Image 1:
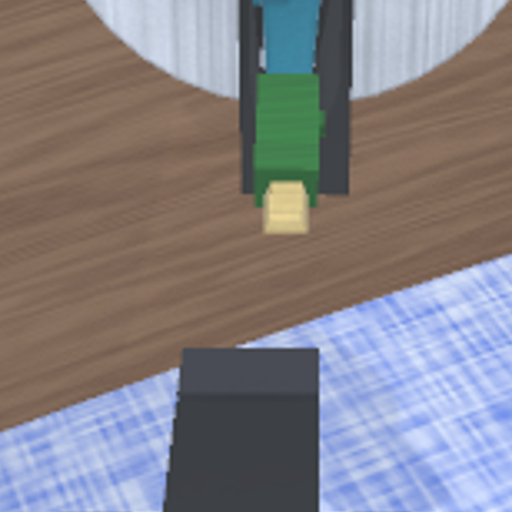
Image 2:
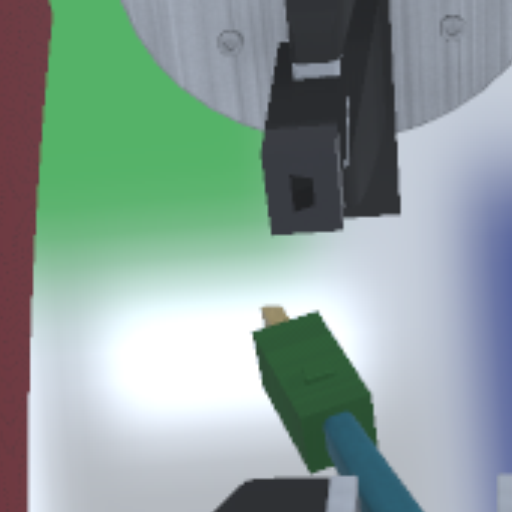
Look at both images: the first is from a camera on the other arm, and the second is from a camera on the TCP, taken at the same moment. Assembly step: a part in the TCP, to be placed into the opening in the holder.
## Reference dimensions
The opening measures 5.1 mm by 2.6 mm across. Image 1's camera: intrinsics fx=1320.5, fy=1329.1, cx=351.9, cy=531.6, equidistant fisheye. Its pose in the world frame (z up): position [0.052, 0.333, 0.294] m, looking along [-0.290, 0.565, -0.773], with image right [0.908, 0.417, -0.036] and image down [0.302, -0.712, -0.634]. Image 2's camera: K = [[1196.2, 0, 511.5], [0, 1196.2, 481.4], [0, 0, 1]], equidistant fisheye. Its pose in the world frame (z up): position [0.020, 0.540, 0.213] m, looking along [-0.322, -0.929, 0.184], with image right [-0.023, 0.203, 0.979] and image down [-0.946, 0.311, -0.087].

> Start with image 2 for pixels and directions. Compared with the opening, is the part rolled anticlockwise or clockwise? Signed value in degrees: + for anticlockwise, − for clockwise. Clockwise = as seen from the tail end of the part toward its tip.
1
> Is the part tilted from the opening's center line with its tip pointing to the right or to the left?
left
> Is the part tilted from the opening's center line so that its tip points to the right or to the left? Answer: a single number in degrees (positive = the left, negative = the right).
21
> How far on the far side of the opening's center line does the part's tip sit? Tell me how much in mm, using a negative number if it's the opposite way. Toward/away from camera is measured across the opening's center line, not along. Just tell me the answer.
-2
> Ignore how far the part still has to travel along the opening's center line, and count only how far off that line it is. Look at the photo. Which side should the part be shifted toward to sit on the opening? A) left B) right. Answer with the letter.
B
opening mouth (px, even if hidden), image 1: [251, 388]
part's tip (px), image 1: [285, 227]
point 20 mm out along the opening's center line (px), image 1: [259, 256]
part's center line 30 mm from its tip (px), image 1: [290, 18]
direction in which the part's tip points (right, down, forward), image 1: [0.01, 0.92, -0.40]
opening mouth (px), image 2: [302, 192]
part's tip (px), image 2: [273, 321]
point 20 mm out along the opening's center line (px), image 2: [294, 292]
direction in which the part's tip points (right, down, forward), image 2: [-0.46, -0.63, 0.63]
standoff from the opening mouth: 28 mm
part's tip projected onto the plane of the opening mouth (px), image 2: [287, 176]
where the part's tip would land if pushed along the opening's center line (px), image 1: [279, 402]
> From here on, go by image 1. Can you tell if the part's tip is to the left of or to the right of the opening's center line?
right
